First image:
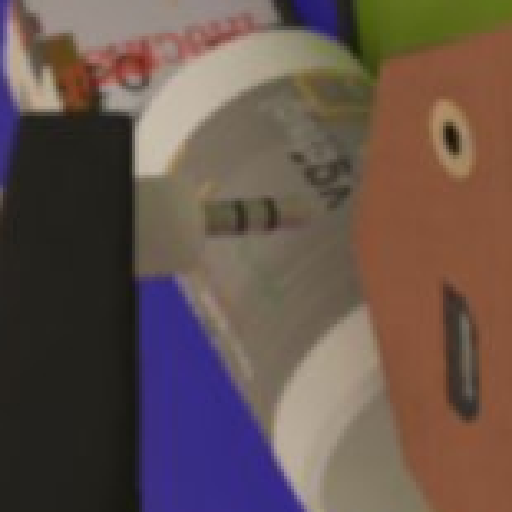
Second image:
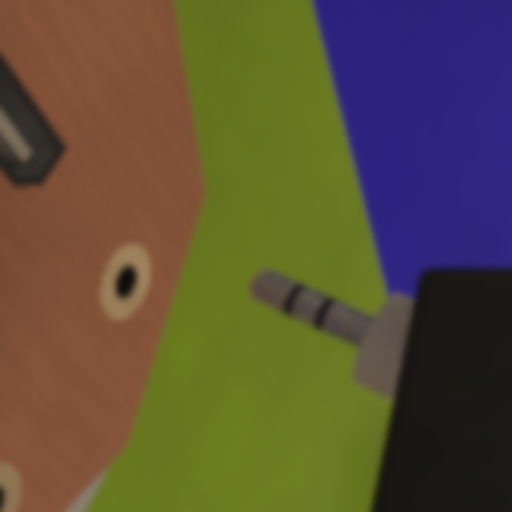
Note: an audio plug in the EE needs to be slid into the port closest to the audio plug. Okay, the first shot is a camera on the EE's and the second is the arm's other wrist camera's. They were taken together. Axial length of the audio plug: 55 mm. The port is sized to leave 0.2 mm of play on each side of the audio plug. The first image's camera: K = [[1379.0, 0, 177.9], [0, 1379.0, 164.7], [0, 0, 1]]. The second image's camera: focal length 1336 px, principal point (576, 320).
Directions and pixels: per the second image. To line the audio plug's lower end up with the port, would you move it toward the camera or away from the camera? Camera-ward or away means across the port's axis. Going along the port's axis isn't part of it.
Away

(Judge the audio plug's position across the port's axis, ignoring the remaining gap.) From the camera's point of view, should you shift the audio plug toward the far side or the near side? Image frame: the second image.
The far side

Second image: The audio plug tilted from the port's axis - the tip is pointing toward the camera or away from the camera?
Toward

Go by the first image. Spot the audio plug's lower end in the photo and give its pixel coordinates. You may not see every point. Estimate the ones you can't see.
(303, 211)

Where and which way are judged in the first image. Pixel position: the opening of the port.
(452, 138)

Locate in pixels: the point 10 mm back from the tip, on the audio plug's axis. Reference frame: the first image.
(218, 219)

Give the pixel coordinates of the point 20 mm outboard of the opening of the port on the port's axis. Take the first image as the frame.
(279, 185)

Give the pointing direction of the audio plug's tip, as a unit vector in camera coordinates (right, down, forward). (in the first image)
[0.90, -0.07, 0.43]

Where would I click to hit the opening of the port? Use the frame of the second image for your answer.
(125, 281)

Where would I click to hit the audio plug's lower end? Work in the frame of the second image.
(255, 281)

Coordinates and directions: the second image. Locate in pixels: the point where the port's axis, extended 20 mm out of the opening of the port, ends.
(288, 325)

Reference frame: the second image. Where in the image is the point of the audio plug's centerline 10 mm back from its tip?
(342, 321)

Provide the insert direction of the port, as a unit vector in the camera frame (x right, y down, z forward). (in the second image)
[-0.93, -0.23, 0.27]

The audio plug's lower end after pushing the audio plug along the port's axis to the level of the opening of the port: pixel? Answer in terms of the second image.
(116, 245)

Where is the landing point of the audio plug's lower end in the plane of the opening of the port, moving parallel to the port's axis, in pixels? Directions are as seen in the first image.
(445, 172)

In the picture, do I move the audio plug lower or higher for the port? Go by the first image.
Move it higher in the picture.
